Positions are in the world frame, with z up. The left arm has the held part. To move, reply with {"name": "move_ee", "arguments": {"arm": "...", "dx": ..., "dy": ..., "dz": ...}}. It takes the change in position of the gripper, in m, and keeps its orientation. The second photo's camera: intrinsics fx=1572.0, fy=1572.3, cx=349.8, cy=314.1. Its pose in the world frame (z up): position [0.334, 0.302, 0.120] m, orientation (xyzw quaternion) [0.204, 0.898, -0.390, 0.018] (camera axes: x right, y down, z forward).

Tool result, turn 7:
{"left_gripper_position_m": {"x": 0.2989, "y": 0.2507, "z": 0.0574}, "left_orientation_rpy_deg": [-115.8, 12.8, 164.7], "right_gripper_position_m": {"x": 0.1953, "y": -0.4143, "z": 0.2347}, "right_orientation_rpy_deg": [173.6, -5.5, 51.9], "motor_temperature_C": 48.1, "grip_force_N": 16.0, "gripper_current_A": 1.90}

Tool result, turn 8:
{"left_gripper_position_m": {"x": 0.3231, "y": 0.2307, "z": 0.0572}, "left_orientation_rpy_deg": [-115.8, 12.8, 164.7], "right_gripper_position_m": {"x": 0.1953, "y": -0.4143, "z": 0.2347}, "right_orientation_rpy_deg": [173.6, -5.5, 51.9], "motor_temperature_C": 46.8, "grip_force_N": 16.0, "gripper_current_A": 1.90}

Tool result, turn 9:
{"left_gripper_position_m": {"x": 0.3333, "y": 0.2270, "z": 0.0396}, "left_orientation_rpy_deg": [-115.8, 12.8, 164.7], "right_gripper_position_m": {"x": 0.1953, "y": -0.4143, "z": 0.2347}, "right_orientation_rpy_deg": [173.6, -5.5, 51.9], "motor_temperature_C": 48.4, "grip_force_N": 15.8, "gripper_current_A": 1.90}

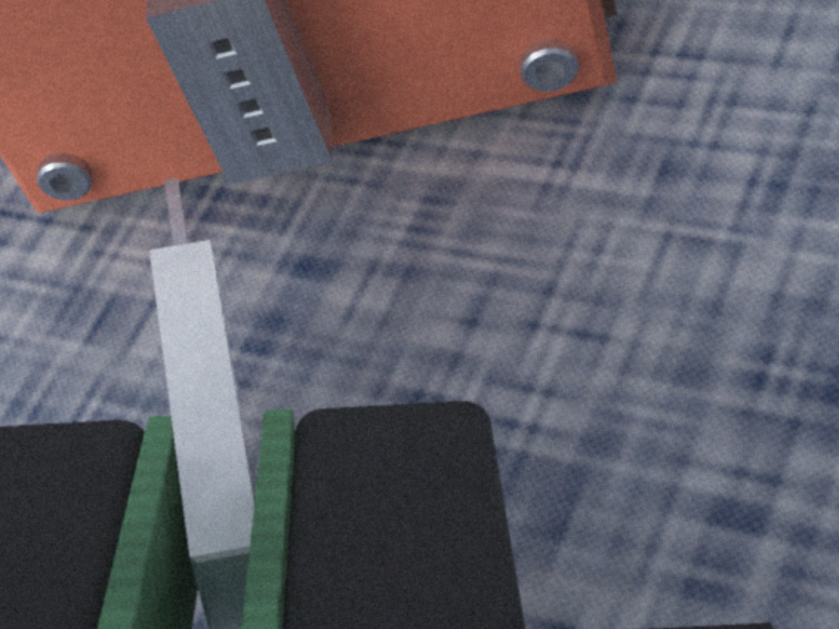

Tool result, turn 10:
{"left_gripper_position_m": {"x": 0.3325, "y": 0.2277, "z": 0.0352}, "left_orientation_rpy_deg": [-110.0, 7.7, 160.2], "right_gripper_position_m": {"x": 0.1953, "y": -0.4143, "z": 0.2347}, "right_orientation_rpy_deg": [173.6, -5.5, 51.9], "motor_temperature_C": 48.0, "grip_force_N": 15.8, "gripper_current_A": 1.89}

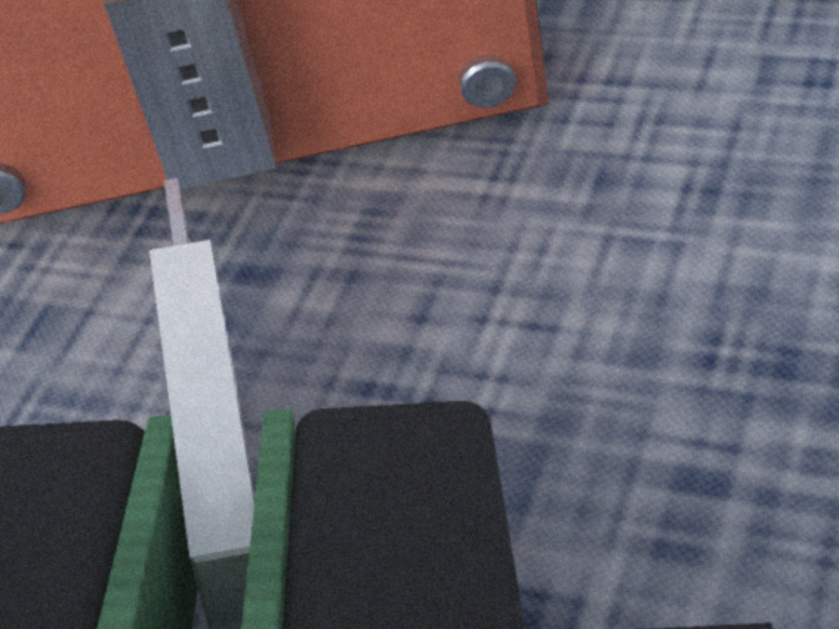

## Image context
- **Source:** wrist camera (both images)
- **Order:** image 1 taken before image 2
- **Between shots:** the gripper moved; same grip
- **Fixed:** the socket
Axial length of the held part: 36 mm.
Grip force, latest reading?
15.8 N
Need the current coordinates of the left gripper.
{"x": 0.3325, "y": 0.2277, "z": 0.0352}
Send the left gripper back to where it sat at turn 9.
{"name": "move_ee", "arguments": {"arm": "left", "dx": 0.0008, "dy": -0.0007, "dz": 0.0044}}
